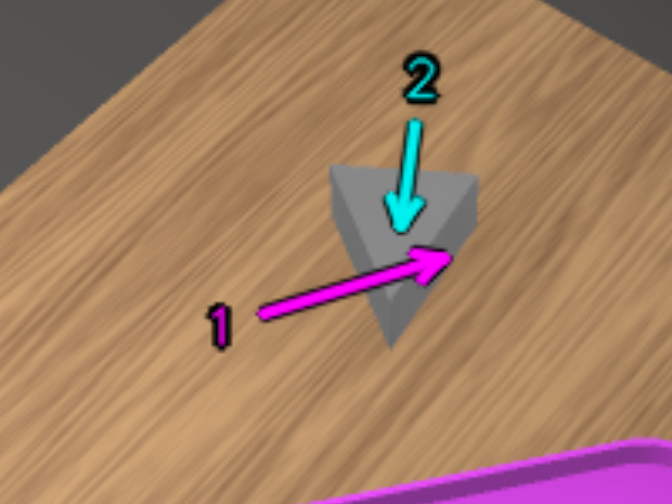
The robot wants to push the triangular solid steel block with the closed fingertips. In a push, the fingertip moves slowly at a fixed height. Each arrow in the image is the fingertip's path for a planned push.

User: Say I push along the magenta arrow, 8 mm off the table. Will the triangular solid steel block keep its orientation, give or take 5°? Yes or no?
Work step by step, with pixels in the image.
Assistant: The push goes from (263, 313) to (443, 258).
In the image, it goes mostly right.
The center of mass is at (399, 237). Projected to the push's height, it's at (399, 249).
The push's line passes below the center of mass.
Pushing right, below the center of mass, turns it counterclockwise.
Answer: No
